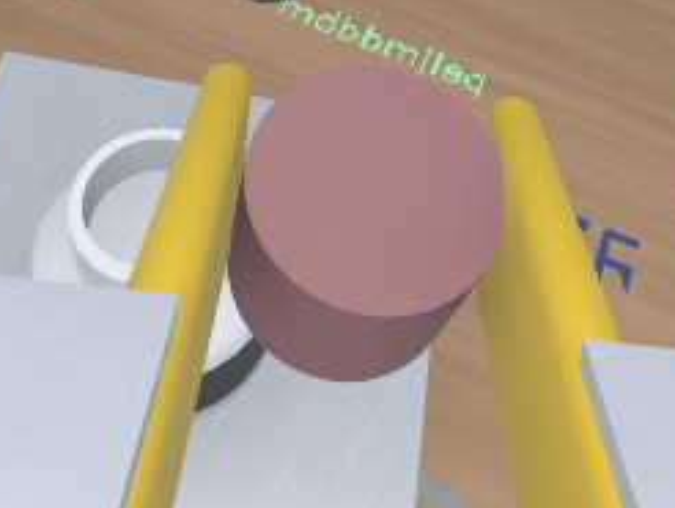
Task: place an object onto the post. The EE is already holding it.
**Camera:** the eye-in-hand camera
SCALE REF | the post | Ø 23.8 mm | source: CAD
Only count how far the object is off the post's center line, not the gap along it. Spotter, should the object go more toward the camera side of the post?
No
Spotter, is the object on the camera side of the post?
Yes
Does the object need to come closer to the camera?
No.
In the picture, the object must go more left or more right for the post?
More left
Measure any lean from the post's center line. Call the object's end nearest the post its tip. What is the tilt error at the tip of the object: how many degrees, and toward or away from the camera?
4° away from the camera
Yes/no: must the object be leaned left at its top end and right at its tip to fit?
yes
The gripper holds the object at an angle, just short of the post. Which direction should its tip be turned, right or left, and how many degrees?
Right, 4 degrees
